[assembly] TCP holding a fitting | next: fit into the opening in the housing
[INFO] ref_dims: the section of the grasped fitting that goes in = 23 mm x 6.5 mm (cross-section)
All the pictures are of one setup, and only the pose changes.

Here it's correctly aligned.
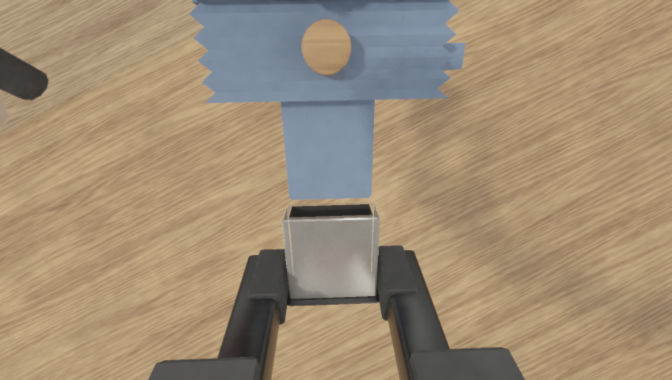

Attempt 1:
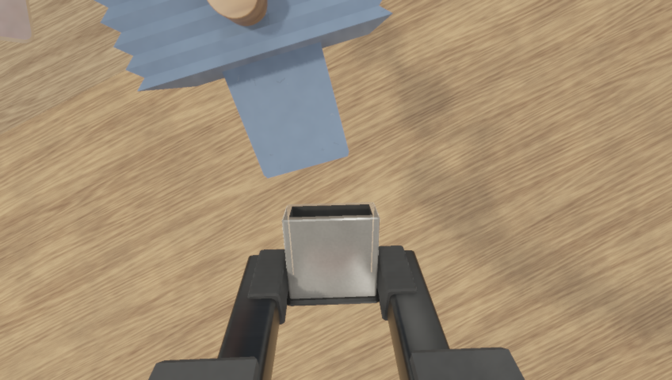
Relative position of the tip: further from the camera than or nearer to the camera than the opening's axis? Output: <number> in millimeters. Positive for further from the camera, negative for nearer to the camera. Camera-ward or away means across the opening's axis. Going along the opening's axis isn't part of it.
-1.4
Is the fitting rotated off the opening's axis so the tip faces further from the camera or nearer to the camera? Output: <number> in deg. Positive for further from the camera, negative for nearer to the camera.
1.0
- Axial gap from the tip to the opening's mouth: 15.1 mm

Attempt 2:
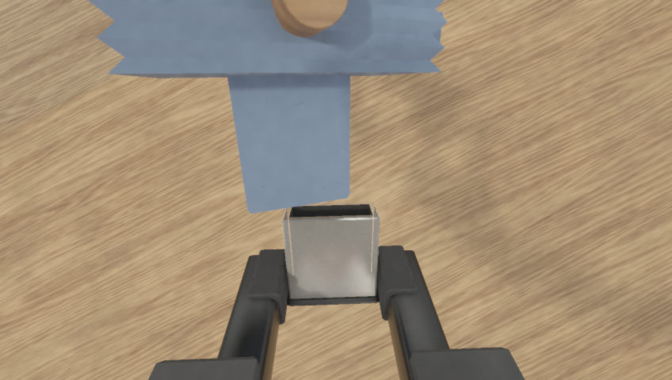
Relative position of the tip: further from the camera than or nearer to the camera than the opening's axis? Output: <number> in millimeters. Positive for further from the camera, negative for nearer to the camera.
-14.5
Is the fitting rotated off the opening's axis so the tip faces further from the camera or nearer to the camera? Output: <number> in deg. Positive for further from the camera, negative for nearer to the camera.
0.0
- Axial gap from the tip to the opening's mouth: 10.1 mm

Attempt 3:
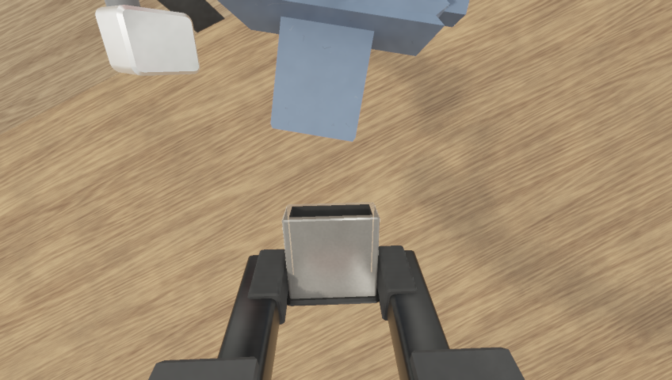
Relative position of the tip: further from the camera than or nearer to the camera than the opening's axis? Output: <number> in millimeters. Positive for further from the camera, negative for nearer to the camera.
3.4
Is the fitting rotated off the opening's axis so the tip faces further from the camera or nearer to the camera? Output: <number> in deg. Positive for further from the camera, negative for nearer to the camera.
-6.1
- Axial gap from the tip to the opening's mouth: 22.1 mm

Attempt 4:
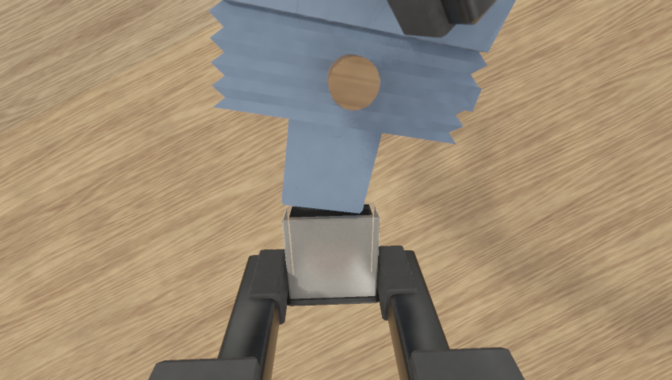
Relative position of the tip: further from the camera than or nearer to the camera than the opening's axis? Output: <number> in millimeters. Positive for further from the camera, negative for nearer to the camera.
-0.1
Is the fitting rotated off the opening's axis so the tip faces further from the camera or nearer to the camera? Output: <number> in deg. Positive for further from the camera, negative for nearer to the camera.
7.0
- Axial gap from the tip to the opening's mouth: 2.5 mm
